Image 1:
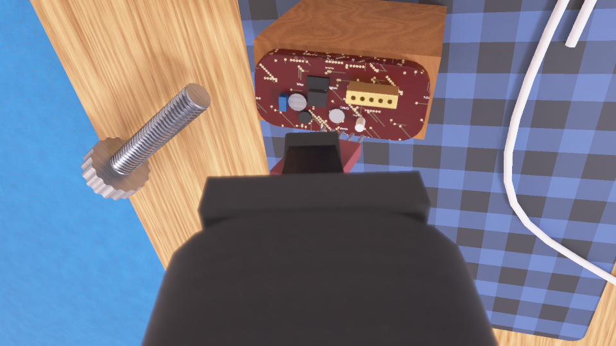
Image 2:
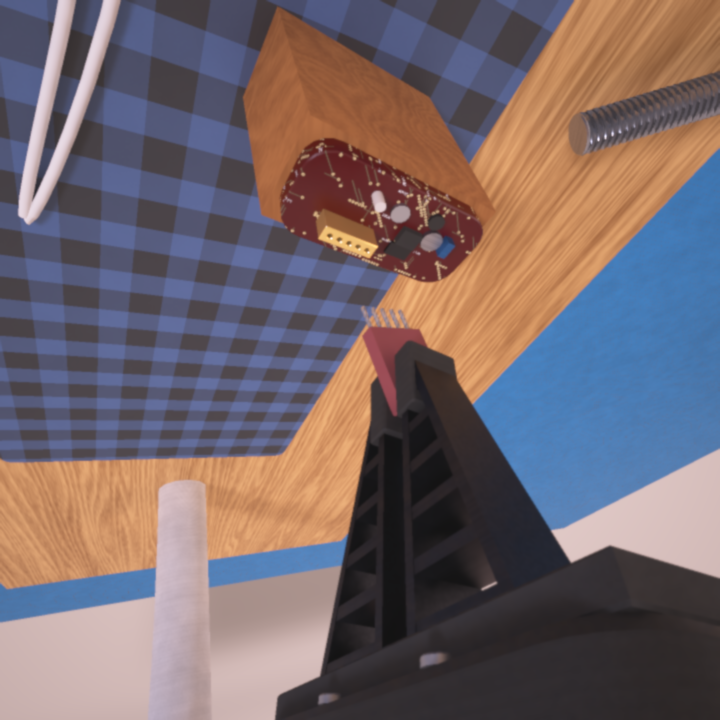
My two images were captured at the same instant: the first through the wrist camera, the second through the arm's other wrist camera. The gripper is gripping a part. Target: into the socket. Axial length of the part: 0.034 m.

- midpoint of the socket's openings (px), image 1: (371, 100)
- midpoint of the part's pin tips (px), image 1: (342, 132)
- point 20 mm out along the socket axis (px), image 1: (366, 125)
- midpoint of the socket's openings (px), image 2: (348, 243)
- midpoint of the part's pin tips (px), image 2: (381, 309)
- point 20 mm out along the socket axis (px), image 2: (357, 286)
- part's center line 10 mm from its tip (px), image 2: (393, 336)
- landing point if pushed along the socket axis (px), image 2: (367, 250)
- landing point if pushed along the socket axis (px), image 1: (352, 98)
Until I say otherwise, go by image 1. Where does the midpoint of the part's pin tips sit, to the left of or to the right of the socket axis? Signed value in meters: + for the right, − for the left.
-0.007
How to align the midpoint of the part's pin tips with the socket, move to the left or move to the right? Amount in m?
0.007 m right
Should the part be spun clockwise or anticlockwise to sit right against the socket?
clockwise
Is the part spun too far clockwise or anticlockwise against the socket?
anticlockwise
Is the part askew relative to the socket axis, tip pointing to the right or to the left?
right
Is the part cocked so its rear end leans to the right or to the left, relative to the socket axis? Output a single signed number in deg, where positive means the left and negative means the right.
13
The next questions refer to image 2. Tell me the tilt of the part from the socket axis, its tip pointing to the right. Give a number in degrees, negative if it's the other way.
-8
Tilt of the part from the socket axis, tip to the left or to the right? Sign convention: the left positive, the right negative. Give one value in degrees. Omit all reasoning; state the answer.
8
